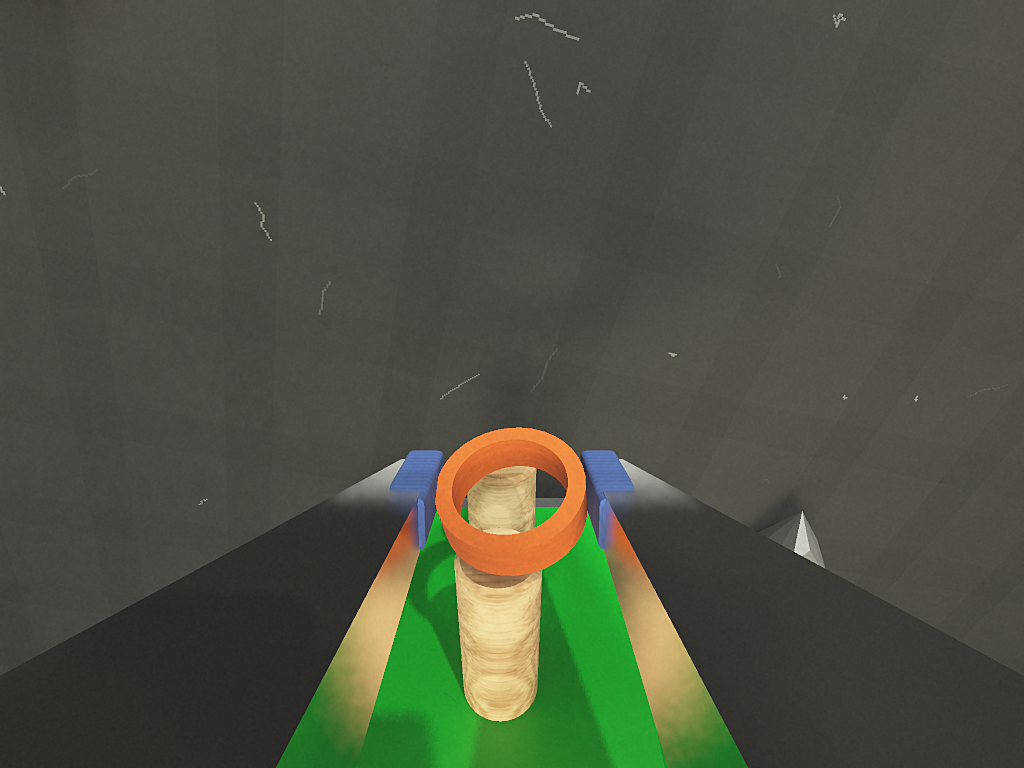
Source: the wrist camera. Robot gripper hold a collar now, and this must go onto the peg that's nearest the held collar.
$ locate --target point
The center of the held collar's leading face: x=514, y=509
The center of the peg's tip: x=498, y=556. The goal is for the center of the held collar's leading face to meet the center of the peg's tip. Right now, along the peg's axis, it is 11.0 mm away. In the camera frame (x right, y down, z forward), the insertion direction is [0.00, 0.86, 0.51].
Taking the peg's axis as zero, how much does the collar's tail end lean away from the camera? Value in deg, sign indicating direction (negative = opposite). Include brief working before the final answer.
Leading end at x=514, y=509
10 mm back along its center line: x=508, y=478
If it were straight, that would be at x=515, y=470
The difference has a component of 6.9 px closer to the camera
At about 3.5 px/mm, that's 6.9 / 3.5 = 2.0 mm
Its tail end leans asin(2.0 / 10) = 12° that way, so its leading end points farther from the camera
So: -12
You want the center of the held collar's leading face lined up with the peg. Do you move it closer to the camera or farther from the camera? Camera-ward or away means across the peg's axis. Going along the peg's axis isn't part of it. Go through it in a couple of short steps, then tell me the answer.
Leading end at x=514, y=509, peg at x=498, y=556
Gap along the axis ≈ 11.0 mm
Pushed straight on, it lands at x=514, y=549
Its miss has a component of 7.0 px farther from the camera
Scale that way ≈ 3.76 px/mm
Offset = 7.0 / 3.76 = 1.9 mm
So: closer
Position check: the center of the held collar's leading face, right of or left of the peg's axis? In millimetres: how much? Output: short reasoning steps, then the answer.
Leading end at x=514, y=509, peg at x=498, y=556
Gap along the axis ≈ 11.0 mm
Pushed straight on, it lands at x=514, y=549
Its miss has a component of 16.4 px right
Scale that way ≈ 4.86 px/mm
Offset = 16.4 / 4.86 = 3.4 mm
So: right, 3.4 mm
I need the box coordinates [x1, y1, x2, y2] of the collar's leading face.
[444, 454, 587, 576]
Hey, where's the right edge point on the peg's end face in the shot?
x=537, y=555
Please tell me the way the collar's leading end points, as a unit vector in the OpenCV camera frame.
[0.13, 0.73, 0.67]
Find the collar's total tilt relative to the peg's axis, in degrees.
14°
